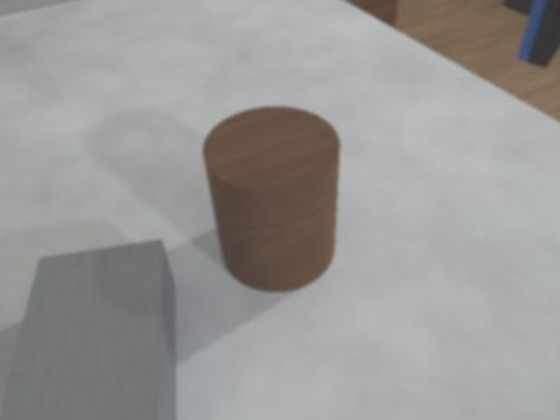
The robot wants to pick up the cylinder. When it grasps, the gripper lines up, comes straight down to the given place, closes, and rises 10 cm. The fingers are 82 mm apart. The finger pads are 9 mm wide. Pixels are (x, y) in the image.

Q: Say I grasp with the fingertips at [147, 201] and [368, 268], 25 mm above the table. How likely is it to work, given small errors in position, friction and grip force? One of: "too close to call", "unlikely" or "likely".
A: too close to call
